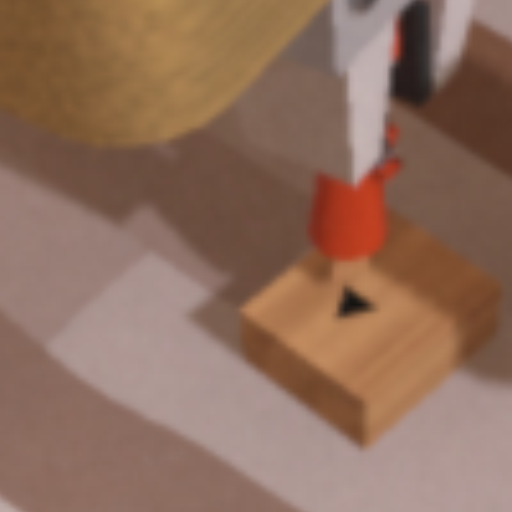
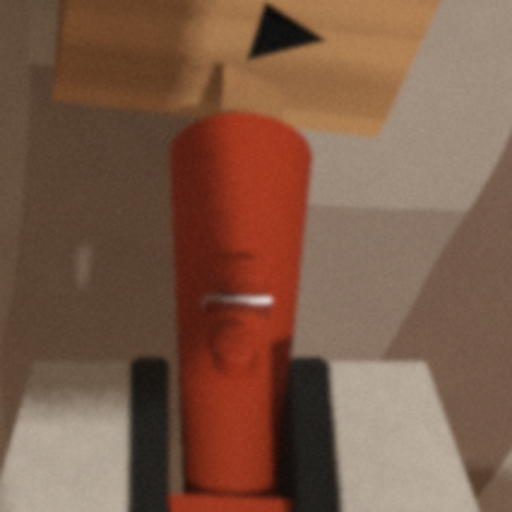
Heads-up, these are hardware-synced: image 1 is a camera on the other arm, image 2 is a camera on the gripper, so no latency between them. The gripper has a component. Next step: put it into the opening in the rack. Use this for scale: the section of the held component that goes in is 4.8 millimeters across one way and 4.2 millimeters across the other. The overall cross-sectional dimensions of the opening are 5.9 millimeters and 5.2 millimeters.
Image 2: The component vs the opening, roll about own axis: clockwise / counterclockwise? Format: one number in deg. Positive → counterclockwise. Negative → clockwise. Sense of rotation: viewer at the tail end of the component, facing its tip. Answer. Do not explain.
10
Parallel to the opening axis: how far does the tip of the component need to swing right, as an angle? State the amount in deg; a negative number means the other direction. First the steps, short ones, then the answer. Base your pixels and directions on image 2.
Tip at (242, 85)
30 mm back along its center line: (230, 465)
If it were straight, that would be at (259, 466)
The difference has a component of 28.8 px left
At about 17.14 px/mm, that's 28.8 / 17.14 = 1.7 mm
Its tail end leans asin(1.7 / 30) = 3° that way, so its tip points right
Answer: -3
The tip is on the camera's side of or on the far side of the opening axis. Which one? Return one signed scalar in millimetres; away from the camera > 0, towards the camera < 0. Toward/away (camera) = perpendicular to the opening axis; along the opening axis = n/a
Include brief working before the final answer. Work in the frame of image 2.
Image 2: tip at (242, 85), opening at (279, 34)
Image 1: tip at (344, 269), opening at (352, 304)
Let g be the gap along the axis, d the offset away from image 2's camera, and s the offset to the right in image 2
s ≈ -2.8 mm
In image 2 it looks 3.4 mm out along the axis: 0.71 g + 0.7 d + 0.01 s = 3.4
In image 1 it looks -1.1 mm across the axis (right is positive): -0.9 d - 0.44 s = -1.1
Solving: g = 2.3 mm, d = 2.6 mm
Answer: 2.6
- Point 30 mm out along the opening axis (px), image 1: (356, 131)
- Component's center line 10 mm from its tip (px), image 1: (348, 211)
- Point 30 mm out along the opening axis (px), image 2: (304, 408)
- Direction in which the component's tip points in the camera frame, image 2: [0.06, -0.81, 0.58]
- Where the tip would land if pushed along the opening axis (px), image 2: (241, 62)
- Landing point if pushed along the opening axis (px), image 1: (344, 281)
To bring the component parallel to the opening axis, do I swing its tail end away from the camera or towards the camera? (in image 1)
Towards
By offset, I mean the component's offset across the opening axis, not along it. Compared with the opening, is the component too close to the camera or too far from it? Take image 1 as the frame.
Too far
